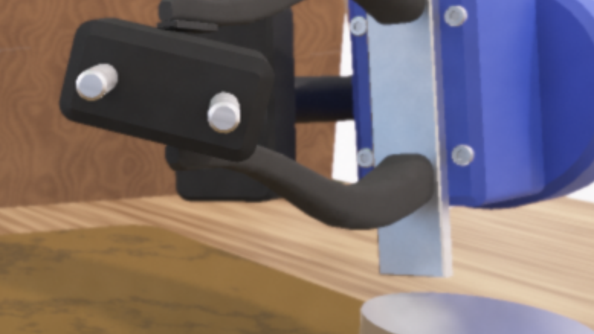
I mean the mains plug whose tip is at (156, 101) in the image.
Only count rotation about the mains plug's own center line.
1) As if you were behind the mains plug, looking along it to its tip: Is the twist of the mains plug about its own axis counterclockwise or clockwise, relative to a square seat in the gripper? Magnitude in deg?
Counterclockwise, 17°
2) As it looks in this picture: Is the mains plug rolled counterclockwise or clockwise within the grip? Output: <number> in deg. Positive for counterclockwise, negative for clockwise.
-17
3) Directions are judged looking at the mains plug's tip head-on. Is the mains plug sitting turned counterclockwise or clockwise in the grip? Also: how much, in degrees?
Clockwise, 17°
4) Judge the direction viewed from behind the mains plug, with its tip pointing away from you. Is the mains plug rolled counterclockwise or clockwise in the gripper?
Counterclockwise
